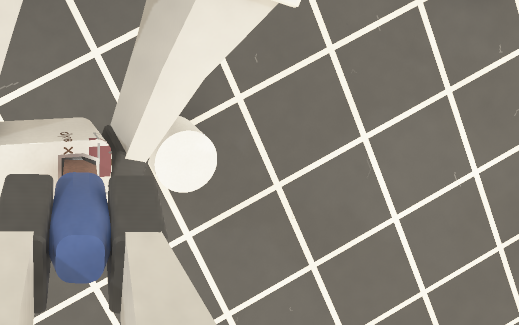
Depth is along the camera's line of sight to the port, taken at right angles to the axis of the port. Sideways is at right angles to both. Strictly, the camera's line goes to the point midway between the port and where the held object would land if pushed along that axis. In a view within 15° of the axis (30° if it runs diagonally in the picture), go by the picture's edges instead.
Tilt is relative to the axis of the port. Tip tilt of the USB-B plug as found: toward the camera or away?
As found, the tip is tilted 8° away from the camera.

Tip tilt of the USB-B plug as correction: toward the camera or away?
As correction, the tip should be tilted 8° toward the camera.

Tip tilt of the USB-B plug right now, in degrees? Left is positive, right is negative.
-8°

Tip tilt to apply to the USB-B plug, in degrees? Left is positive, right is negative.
+8°
